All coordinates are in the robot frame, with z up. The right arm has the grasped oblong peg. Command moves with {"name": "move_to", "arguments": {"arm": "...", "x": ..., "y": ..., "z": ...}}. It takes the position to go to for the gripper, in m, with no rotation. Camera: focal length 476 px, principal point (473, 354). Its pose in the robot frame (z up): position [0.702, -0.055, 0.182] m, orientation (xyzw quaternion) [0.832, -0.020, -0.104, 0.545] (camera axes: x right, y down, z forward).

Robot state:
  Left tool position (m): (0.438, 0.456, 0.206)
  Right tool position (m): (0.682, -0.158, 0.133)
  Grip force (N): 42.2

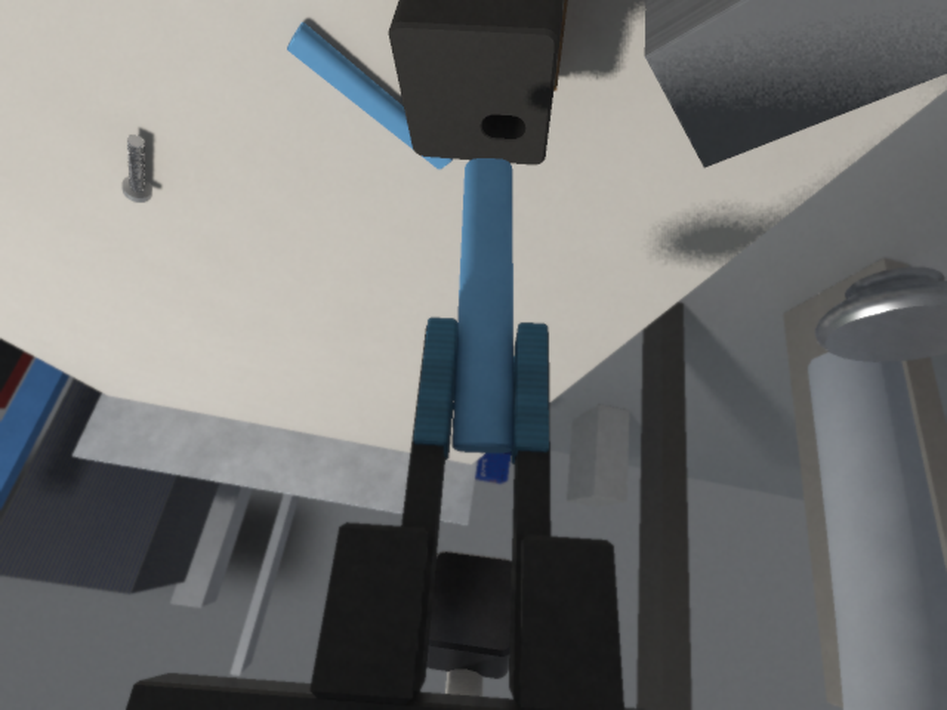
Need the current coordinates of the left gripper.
(0.438, 0.456, 0.206)
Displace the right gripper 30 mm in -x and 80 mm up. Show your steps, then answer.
Now at (0.682, -0.158, 0.133)
Move by (-0.030, 0.000, 0.080)
x: 0.682 - 0.030 = 0.652
y: -0.158 + 0.000 = -0.158
z: 0.133 + 0.080 = 0.213
=> {"name": "move_to", "arguments": {"arm": "right", "x": 0.652, "y": -0.158, "z": 0.213}}
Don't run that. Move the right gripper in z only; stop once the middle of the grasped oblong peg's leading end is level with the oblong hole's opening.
{"name": "move_to", "arguments": {"arm": "right", "x": 0.682, "y": -0.158, "z": 0.103}}
